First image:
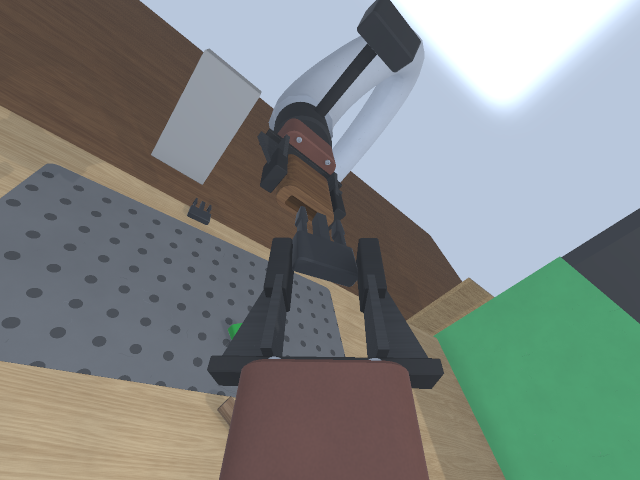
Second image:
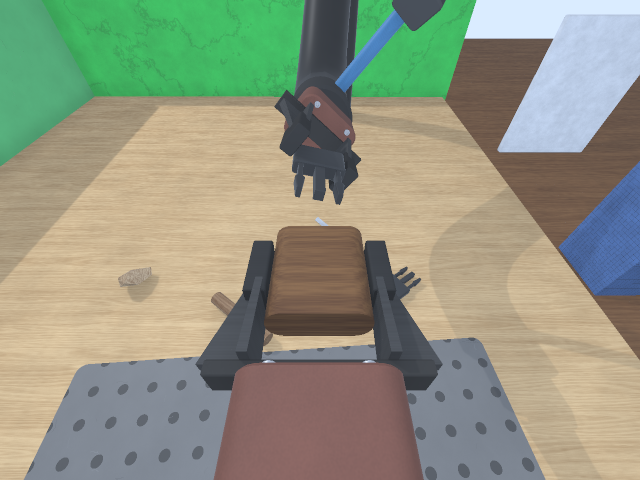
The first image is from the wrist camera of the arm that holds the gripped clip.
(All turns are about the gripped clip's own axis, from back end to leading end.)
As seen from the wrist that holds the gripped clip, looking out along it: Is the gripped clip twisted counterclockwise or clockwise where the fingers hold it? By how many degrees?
28° clockwise
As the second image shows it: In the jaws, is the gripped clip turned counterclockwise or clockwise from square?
Counterclockwise
